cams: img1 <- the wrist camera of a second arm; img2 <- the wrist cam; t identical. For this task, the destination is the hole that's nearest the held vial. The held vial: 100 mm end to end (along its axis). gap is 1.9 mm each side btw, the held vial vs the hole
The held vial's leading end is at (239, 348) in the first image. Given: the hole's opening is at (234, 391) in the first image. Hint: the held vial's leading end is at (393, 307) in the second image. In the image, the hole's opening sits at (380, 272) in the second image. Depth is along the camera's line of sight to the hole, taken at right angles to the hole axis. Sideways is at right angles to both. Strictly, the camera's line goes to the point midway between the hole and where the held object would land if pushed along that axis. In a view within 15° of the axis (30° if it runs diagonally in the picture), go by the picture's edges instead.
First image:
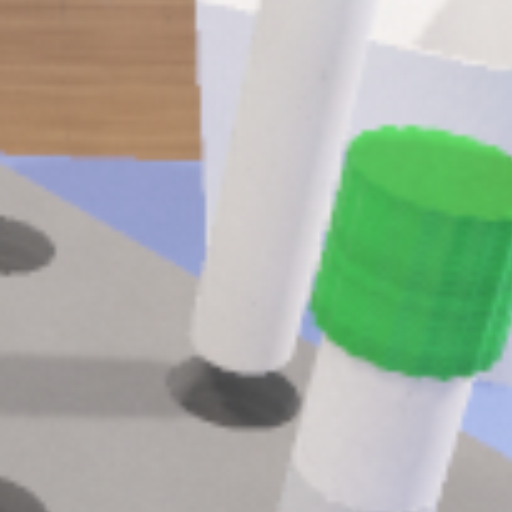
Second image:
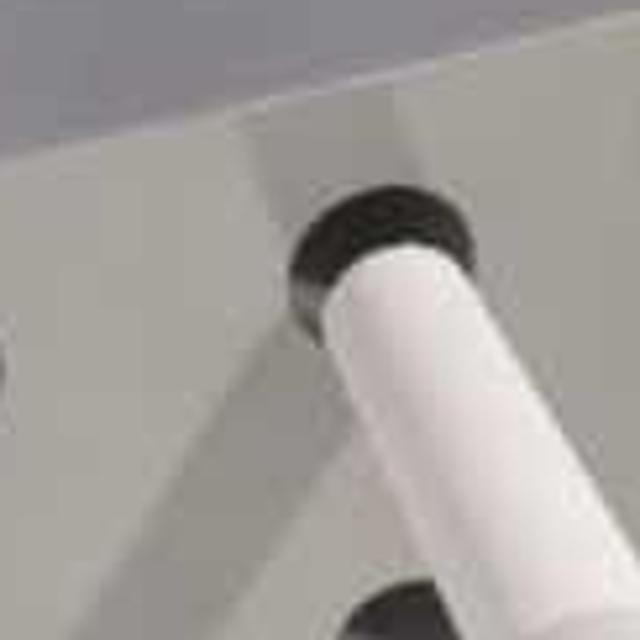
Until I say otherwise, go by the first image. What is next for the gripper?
It's lined up and straight, so guide it straight in.
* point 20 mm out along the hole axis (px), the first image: (268, 237)
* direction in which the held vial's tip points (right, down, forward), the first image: [-0.23, 0.86, 0.45]
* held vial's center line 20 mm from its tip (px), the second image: (461, 436)
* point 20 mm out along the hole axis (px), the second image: (445, 394)
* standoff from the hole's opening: 5.7 mm
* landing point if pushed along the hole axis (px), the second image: (376, 275)
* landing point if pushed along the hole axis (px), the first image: (230, 390)

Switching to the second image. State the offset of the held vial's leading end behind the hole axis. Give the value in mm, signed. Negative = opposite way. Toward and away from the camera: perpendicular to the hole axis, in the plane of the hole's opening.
0.1
